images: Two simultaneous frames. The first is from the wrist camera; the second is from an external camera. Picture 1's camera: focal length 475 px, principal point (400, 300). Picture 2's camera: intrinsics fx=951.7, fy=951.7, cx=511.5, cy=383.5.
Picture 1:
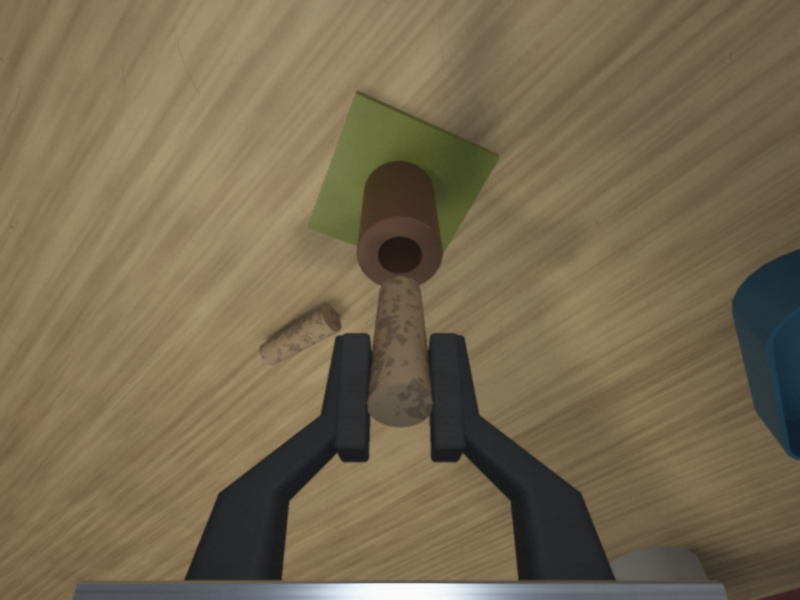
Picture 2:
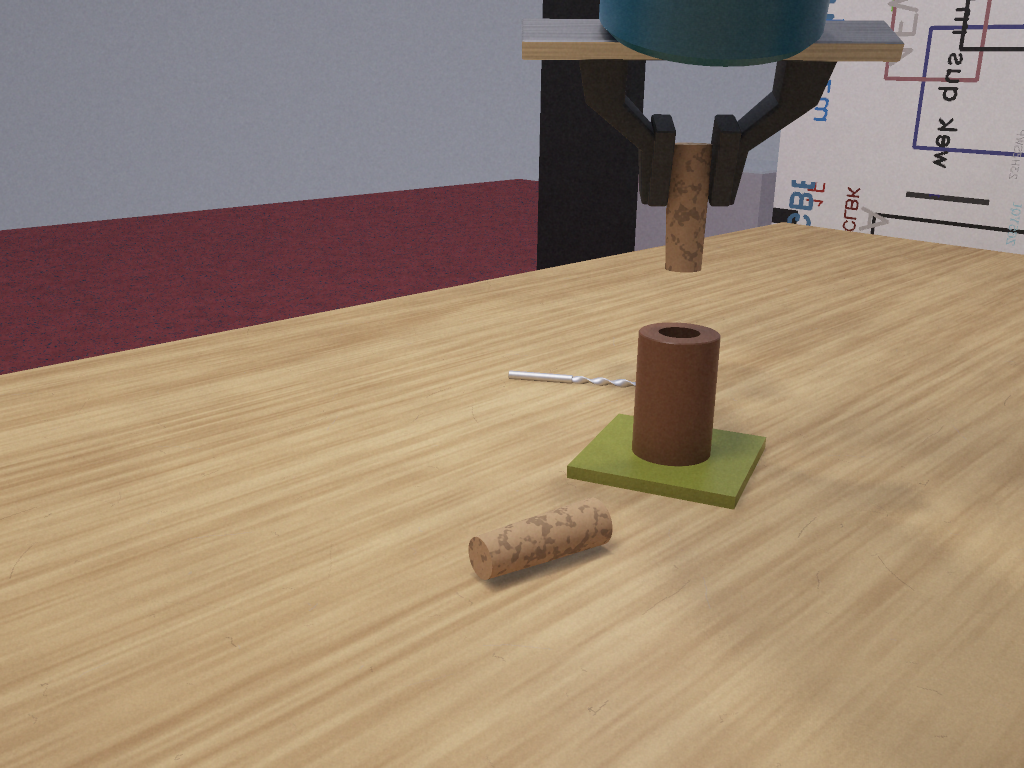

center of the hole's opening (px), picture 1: (399, 255)
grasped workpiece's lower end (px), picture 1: (400, 293)
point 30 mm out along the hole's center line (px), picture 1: (400, 314)
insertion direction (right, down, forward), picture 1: [-0.01, -0.62, 0.78]
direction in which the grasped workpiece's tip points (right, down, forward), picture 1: [0.00, -0.60, 0.80]
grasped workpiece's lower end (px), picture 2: (683, 269)
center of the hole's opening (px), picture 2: (679, 332)
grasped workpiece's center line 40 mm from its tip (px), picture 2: (690, 149)
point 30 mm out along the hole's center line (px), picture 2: (685, 246)
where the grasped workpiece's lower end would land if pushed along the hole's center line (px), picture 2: (678, 331)
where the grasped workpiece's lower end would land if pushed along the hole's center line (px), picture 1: (399, 252)
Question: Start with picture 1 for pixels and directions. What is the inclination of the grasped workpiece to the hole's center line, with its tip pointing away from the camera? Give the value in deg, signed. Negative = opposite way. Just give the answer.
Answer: 1.5
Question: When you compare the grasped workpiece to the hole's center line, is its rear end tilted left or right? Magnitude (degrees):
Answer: left, 0.6°
